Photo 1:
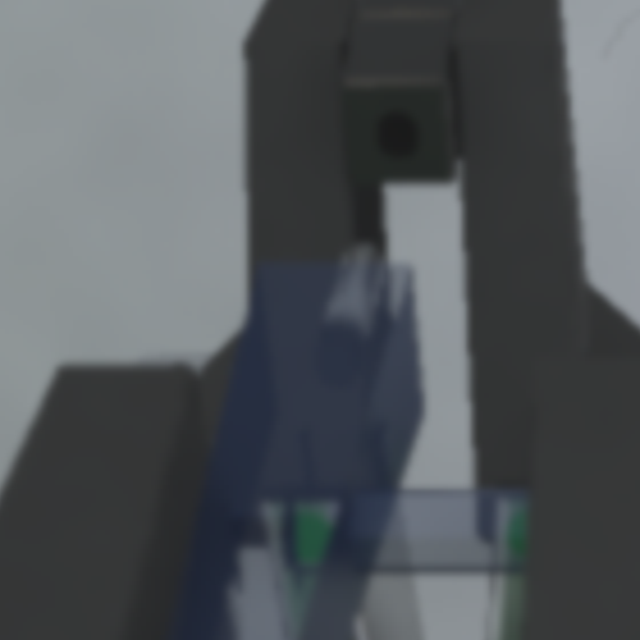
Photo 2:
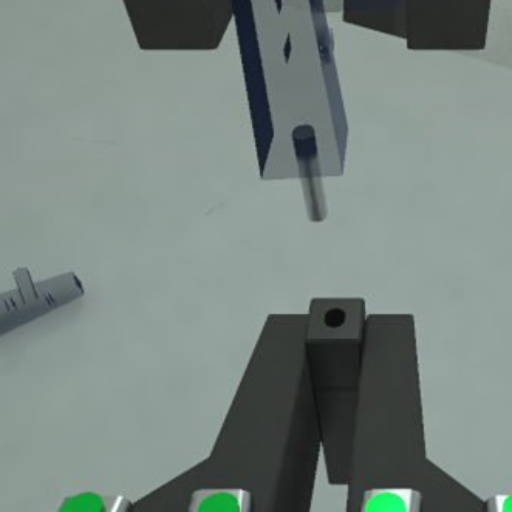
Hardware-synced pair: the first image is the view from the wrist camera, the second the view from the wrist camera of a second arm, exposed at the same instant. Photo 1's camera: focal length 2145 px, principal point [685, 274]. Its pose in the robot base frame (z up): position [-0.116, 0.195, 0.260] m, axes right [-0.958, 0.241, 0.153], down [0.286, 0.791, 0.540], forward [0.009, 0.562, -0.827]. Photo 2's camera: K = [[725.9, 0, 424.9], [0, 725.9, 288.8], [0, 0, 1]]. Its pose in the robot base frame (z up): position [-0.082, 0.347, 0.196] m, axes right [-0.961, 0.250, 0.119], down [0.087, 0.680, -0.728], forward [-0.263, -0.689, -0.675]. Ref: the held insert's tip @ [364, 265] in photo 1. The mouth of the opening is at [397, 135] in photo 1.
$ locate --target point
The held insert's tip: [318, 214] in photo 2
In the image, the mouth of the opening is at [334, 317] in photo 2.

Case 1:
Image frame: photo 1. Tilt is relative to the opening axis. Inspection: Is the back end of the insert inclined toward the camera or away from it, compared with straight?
The back end is inclined 2° toward the camera.
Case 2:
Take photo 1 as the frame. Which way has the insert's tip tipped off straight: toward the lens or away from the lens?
Away from the lens, by 2°.
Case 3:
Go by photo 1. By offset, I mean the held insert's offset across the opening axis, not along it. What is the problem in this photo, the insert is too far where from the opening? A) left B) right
A
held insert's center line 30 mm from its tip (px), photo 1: [285, 542]
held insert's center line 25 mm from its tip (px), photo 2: [283, 27]
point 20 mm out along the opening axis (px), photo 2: [321, 210]
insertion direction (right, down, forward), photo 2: [0.00, 0.73, 0.69]
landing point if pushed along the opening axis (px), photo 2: [330, 314]
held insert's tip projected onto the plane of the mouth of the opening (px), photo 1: [387, 127]
